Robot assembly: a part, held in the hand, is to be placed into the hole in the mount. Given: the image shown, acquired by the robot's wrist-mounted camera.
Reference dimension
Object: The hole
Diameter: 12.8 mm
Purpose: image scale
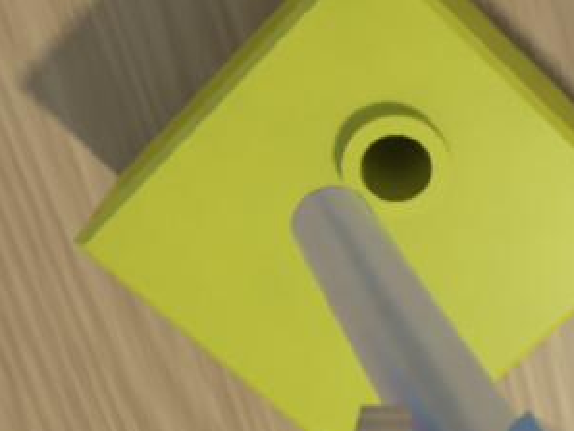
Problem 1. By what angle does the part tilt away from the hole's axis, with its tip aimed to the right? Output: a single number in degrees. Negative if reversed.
-20
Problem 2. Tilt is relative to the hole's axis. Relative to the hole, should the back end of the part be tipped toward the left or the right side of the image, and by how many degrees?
Toward the left side, 20 degrees
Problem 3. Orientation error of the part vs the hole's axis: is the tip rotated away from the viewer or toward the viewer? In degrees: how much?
4° toward
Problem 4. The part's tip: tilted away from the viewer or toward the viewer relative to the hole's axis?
Toward
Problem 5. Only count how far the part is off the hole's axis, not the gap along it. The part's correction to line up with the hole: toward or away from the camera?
Away
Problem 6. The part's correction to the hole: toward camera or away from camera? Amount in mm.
Away from camera, 7.0 mm.
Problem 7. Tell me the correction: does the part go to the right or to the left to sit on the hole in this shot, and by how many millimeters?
To the right, 9.3 millimeters
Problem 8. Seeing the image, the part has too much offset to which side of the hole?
The left
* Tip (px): [330, 222]
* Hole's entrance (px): [396, 168]
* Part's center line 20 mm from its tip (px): [376, 295]
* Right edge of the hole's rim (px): [432, 171]
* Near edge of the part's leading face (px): [334, 184]
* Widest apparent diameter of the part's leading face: 84 px
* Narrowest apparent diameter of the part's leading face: 70 px
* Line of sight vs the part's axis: 32°
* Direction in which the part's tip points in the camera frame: [-0.33, -0.42, 0.85]
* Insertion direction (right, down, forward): [0.01, -0.35, 0.94]
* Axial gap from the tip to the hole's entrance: 43.7 mm
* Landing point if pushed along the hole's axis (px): [346, 126]
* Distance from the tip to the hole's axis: 11.7 mm
